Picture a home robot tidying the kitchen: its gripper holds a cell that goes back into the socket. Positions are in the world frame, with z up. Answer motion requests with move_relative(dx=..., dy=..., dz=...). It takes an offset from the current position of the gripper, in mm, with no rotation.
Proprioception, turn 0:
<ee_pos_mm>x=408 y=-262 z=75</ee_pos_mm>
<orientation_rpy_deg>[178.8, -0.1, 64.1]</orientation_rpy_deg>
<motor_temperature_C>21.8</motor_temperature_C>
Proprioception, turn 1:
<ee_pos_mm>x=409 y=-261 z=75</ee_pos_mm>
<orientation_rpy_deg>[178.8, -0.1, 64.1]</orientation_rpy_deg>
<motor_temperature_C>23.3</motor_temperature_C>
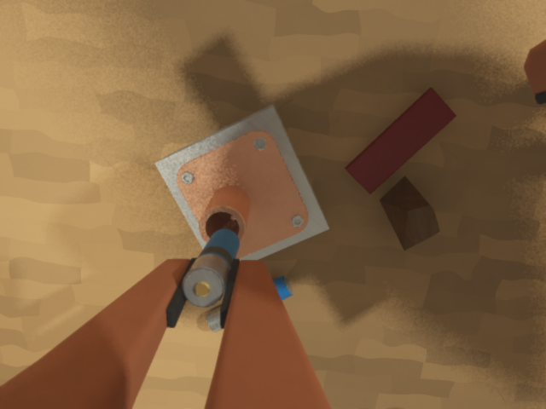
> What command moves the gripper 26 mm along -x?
move_relative(dx=-26, dy=0, dz=0)
